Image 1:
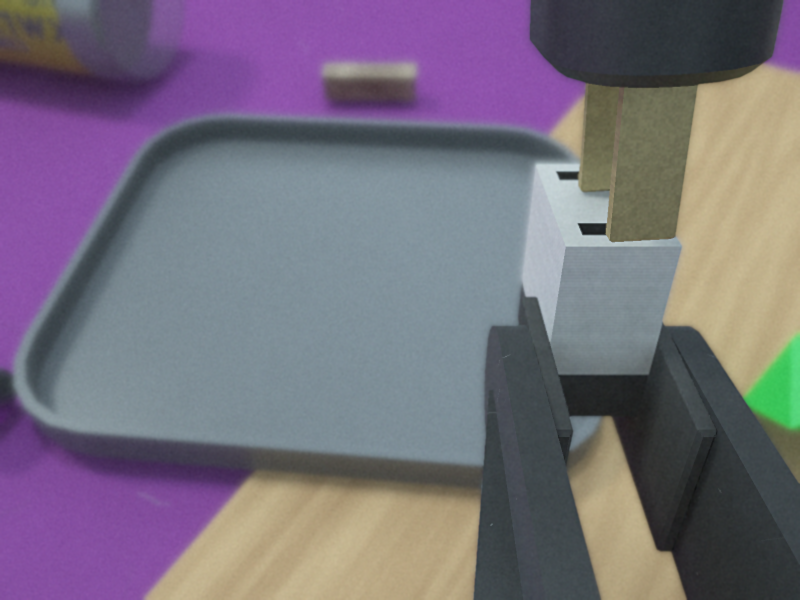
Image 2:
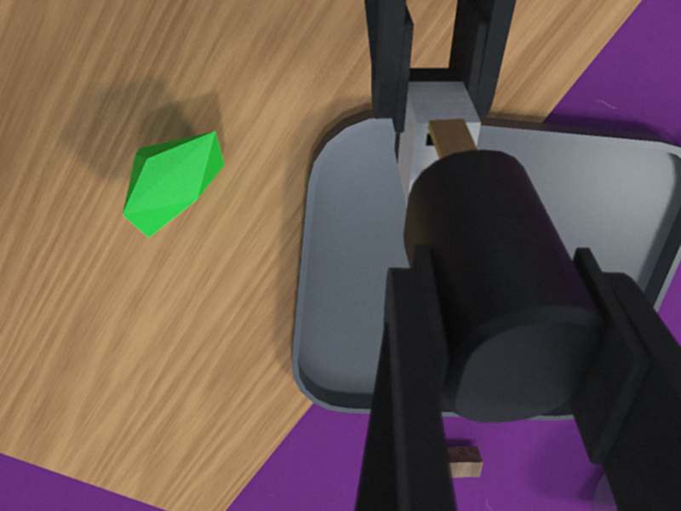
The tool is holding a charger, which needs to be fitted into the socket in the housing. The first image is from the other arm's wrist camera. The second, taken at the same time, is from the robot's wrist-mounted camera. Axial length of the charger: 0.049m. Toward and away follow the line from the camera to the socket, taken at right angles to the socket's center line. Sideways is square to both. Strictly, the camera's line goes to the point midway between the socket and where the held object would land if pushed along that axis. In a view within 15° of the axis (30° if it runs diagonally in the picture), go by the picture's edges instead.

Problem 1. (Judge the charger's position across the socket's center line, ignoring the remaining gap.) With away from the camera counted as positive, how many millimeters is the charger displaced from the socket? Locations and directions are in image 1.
-3.8 mm
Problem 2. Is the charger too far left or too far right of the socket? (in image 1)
right
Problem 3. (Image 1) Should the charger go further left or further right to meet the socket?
left
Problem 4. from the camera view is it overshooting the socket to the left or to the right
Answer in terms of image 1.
to the right
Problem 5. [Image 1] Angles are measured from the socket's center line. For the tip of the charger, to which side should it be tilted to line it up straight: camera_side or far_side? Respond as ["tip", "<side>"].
["tip", "far_side"]
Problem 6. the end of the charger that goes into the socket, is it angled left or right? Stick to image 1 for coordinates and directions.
right
